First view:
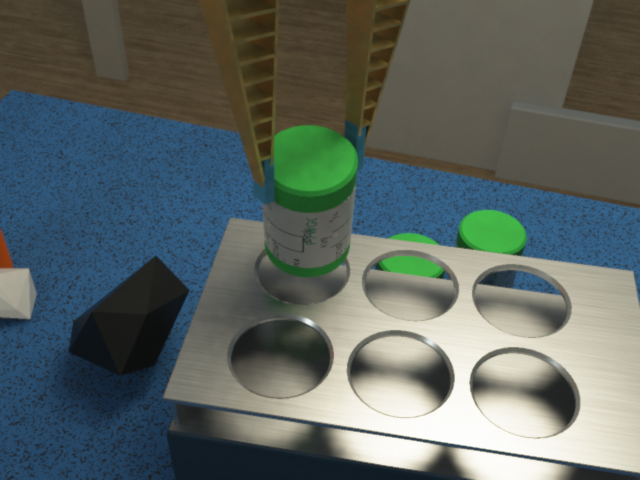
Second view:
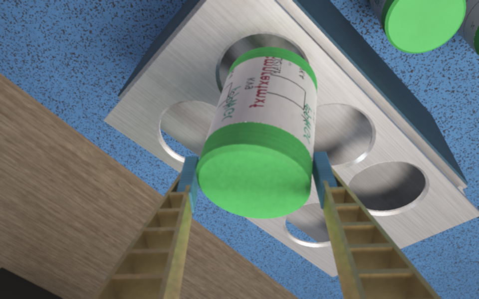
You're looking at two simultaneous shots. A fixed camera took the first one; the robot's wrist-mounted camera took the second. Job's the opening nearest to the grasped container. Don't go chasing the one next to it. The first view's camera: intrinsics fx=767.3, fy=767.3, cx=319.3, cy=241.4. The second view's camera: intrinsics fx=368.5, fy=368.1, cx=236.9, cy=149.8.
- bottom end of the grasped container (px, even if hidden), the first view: (307, 244)
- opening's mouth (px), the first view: (302, 268)
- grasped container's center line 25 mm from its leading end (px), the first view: (307, 218)
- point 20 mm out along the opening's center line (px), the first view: (302, 245)
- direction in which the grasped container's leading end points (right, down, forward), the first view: [-0.03, 0.61, 0.79]
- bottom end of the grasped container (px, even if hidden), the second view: (271, 84)
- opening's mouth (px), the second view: (262, 77)
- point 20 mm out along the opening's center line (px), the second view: (260, 94)
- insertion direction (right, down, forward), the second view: [0.10, -0.64, 0.76]
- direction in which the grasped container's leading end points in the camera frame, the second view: [0.18, -0.72, 0.67]
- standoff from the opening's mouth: 15 mm
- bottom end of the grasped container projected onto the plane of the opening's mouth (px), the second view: (272, 72)
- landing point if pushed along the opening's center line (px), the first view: (306, 261)
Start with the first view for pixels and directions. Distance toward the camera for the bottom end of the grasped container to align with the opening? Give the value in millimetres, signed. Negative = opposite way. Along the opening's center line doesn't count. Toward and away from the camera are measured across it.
7
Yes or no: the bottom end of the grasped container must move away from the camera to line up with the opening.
no
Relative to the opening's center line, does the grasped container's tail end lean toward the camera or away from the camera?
toward
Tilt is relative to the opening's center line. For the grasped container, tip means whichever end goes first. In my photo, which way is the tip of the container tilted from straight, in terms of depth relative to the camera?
Away from the camera
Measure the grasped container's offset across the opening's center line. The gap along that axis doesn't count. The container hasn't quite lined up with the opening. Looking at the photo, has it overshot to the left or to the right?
It has overshot to the right.
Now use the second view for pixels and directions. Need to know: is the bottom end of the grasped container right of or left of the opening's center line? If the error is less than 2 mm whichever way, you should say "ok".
right
